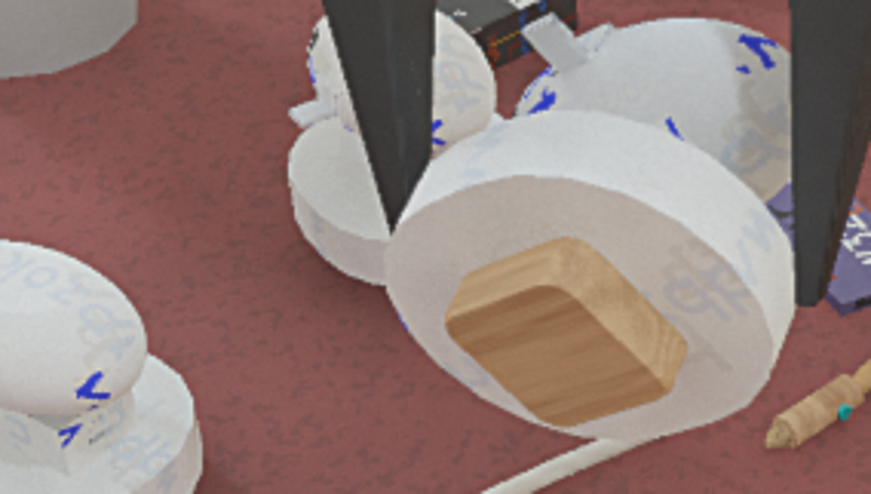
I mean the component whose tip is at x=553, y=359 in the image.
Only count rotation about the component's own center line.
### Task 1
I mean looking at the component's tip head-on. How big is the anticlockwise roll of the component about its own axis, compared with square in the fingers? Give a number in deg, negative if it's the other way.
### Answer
+30.7
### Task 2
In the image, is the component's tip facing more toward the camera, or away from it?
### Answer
toward
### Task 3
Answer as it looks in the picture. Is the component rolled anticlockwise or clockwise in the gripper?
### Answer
anticlockwise
